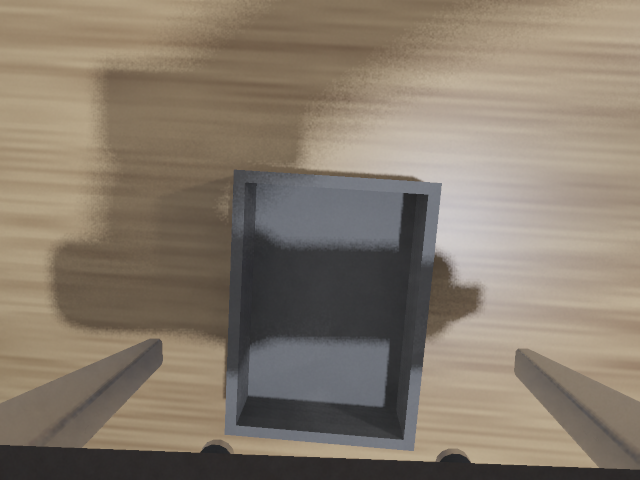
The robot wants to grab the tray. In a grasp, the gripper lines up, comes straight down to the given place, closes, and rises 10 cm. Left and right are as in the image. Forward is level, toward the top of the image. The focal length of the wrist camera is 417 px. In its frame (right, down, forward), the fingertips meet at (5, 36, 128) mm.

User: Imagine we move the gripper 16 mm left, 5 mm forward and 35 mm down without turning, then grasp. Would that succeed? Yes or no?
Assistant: Yes

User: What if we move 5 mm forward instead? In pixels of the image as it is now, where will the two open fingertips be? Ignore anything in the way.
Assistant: (161, 336) and (515, 346)

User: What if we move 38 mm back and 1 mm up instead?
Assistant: (168, 464) and (507, 478)

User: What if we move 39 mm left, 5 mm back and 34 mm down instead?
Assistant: (104, 327) and (375, 334)
